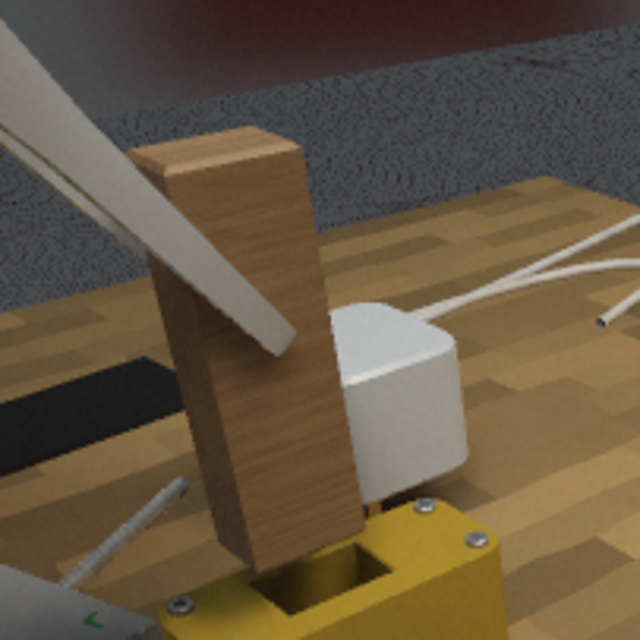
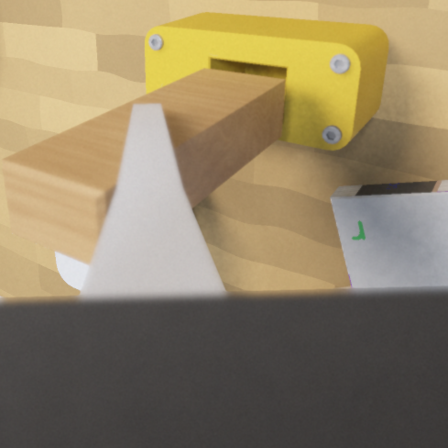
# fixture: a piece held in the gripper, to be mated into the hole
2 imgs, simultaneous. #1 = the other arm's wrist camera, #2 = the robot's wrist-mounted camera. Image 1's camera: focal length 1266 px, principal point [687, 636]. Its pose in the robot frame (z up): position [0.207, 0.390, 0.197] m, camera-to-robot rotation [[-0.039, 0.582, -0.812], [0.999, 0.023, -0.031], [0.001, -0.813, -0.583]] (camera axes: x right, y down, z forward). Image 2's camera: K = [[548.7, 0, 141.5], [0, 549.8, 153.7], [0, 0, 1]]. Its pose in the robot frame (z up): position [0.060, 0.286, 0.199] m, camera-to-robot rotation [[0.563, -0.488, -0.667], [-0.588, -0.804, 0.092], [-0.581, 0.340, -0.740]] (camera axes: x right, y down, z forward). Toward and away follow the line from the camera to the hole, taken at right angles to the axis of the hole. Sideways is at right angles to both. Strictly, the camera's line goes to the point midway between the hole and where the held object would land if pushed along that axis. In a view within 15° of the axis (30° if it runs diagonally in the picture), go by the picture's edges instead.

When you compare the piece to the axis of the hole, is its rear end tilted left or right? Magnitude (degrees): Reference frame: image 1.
0 degrees
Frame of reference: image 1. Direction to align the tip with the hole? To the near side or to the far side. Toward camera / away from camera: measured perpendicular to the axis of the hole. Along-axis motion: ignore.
far side
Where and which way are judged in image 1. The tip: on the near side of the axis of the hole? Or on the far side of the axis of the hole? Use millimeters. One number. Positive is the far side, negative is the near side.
-2.7
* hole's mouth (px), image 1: [323, 576]
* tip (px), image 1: [294, 540]
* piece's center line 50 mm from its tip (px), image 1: [247, 319]
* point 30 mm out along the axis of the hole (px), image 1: [299, 456]
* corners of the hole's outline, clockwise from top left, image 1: [250, 583], [353, 540], [394, 569], [289, 615]
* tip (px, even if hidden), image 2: [243, 100]
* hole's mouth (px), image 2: [245, 89]
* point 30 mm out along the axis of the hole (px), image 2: [198, 116]
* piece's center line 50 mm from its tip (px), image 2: [148, 158]
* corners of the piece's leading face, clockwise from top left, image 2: [209, 71], [283, 82], [279, 130], [208, 116]
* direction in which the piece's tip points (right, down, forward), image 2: [0.58, -0.34, 0.74]
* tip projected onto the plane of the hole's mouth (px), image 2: [260, 90]
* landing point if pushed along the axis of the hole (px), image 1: [303, 586]
